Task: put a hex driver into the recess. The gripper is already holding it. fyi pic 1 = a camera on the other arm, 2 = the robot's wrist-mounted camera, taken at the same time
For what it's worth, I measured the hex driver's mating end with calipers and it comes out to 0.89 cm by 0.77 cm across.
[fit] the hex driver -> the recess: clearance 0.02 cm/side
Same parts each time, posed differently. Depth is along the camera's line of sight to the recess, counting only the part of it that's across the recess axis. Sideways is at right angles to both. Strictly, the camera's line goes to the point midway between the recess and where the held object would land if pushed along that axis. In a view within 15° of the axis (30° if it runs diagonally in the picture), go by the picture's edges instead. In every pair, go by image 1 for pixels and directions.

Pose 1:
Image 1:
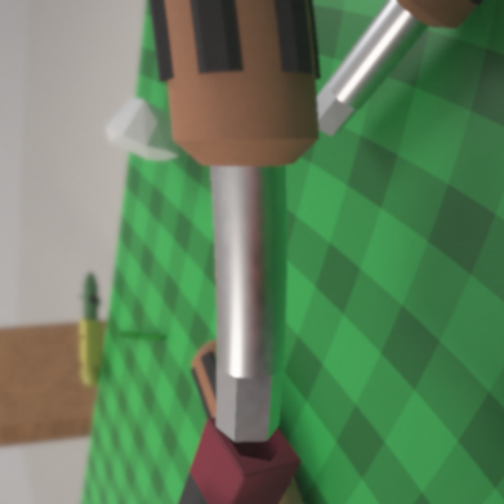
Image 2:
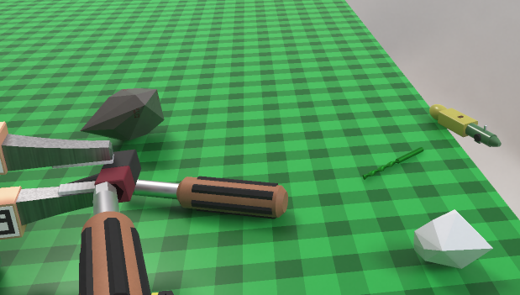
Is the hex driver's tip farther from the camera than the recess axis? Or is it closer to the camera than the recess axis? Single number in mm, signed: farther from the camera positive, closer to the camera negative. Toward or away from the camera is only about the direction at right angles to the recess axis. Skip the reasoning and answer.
-3.4

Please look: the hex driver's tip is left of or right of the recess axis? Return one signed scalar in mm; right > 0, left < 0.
-1.5

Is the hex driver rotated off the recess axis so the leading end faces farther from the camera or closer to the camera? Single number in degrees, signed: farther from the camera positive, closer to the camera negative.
-7

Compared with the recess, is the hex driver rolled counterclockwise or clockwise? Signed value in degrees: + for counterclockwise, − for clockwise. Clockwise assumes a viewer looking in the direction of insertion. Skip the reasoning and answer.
+4

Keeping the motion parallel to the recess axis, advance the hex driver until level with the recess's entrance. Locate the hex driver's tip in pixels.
(239, 449)

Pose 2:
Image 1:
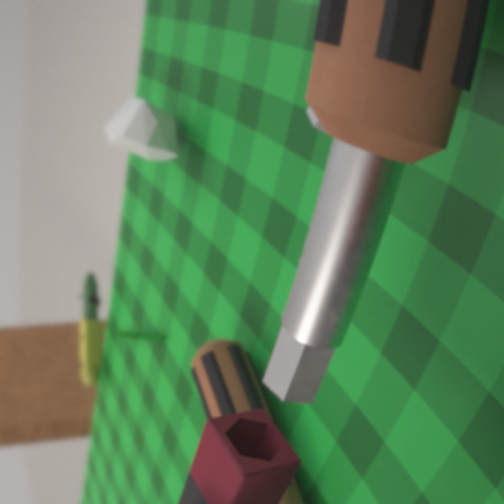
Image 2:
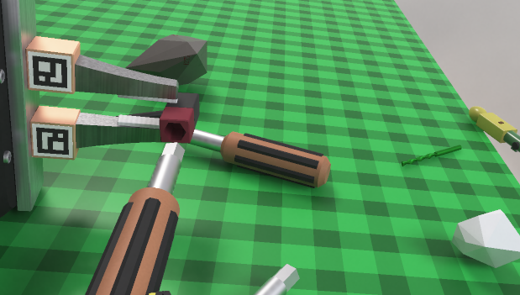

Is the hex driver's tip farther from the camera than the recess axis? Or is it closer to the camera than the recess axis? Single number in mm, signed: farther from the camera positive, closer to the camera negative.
+3.7

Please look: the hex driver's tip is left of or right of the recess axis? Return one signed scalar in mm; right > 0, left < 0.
+1.9

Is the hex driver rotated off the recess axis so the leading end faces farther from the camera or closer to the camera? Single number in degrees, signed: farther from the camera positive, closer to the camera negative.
-1

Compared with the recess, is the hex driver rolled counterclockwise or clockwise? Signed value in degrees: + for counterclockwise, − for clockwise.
+9

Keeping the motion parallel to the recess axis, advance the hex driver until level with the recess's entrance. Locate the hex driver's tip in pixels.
(272, 429)

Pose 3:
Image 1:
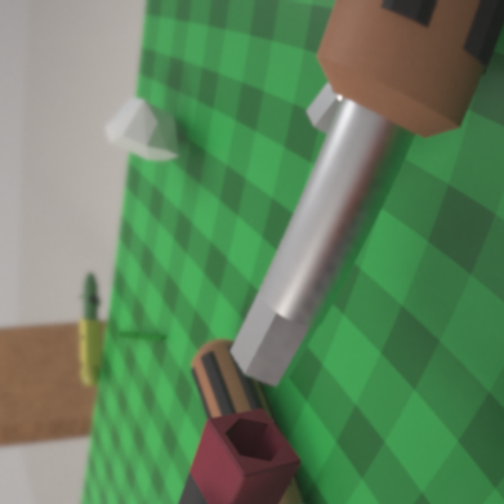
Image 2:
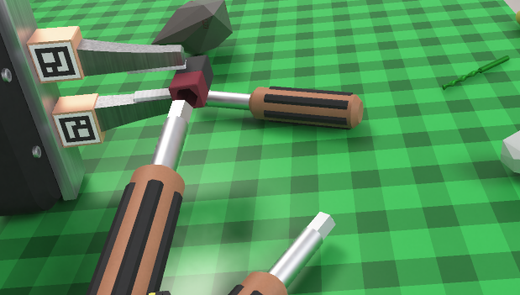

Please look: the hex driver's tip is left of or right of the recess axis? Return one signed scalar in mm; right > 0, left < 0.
-3.1

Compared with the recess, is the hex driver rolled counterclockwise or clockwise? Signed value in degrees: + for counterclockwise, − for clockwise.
-4

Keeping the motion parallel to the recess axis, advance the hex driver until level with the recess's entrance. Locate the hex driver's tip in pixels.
(233, 435)

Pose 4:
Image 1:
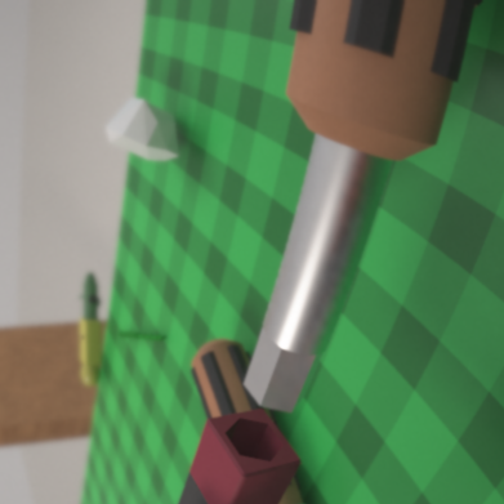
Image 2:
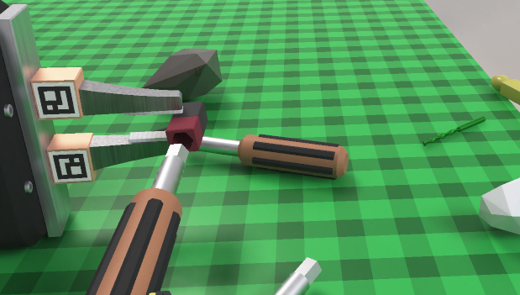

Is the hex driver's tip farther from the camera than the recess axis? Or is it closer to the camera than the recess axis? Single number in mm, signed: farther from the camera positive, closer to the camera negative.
0.0

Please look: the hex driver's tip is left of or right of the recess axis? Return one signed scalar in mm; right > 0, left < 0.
0.0

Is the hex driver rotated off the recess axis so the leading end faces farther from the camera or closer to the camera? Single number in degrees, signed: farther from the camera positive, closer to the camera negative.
0

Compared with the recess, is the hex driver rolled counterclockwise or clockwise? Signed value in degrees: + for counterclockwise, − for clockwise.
0

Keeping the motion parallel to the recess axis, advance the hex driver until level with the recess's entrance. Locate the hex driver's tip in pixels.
(254, 438)

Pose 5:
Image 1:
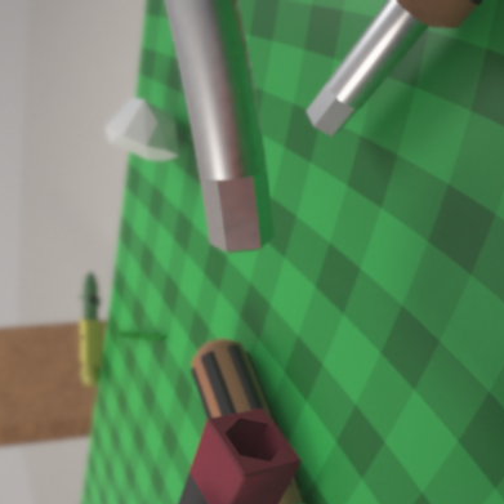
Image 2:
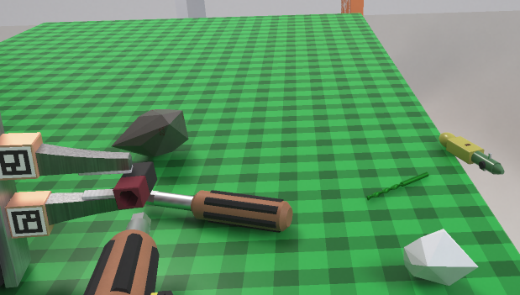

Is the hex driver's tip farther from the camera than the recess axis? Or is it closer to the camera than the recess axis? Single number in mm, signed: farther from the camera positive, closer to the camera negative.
+8.0

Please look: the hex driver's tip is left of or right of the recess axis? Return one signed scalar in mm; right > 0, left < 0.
-10.2

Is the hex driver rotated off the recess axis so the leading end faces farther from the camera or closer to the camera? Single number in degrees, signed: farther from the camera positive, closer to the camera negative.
-1

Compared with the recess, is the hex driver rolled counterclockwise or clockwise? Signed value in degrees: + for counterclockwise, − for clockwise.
0

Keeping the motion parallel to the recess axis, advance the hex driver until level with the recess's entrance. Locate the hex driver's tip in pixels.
(203, 385)

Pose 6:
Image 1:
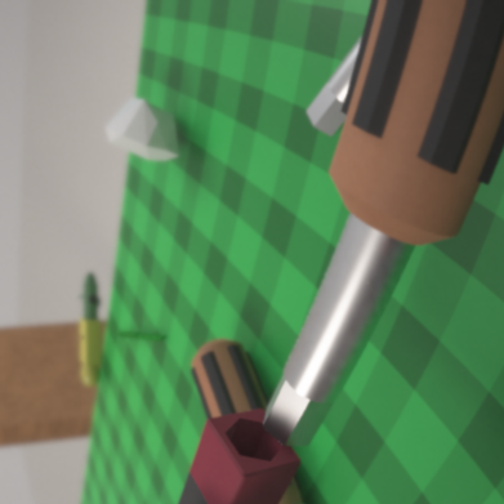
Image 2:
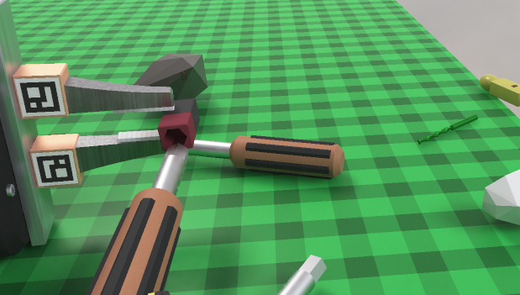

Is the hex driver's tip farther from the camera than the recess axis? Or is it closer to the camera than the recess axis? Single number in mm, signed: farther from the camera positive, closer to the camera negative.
+4.6

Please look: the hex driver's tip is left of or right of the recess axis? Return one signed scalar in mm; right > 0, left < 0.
+3.8

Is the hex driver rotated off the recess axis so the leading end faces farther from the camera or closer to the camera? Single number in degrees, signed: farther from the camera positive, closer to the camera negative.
+1

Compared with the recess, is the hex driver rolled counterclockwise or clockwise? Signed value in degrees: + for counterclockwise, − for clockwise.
+19

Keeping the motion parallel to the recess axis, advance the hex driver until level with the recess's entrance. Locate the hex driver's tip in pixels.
(285, 431)
